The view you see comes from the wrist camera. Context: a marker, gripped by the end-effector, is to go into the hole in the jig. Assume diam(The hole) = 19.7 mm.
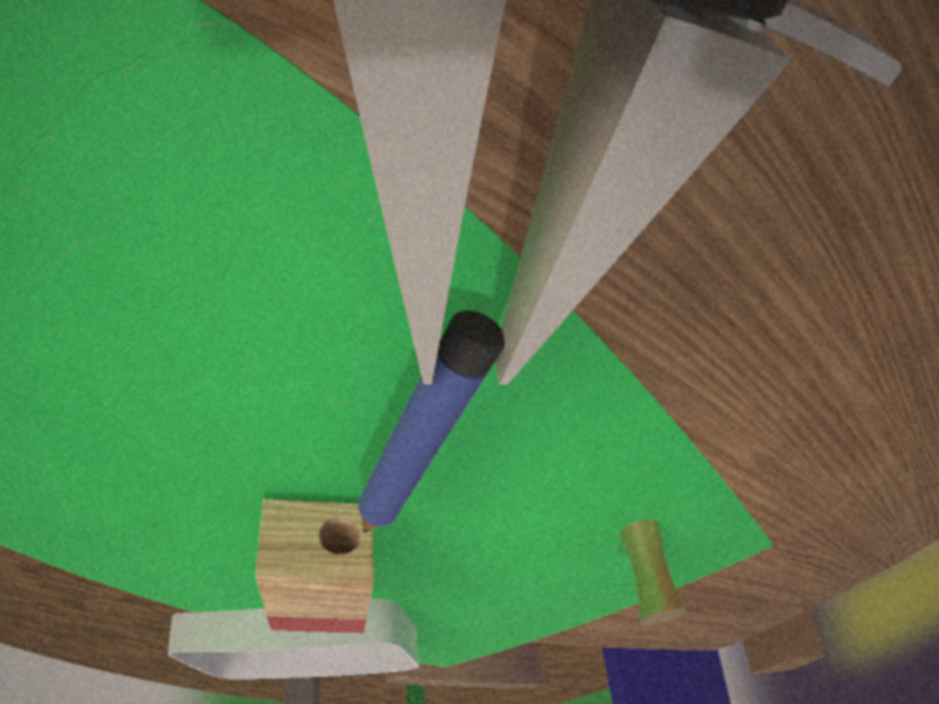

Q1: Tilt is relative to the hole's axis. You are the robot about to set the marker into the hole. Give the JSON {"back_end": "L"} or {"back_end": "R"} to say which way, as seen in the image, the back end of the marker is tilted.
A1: {"back_end": "R"}
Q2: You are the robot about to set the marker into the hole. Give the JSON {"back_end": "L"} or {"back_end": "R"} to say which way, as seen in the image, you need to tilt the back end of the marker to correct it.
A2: {"back_end": "L"}
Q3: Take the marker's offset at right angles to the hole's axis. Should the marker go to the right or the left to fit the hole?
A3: It should go to the left.
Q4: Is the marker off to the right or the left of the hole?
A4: It's off to the right.
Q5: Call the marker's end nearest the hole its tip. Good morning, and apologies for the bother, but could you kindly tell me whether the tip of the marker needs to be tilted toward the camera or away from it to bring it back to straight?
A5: Away
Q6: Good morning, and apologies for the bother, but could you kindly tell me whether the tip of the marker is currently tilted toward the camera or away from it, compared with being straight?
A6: Toward
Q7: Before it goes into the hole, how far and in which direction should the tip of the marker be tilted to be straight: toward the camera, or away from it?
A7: 2° away from the camera
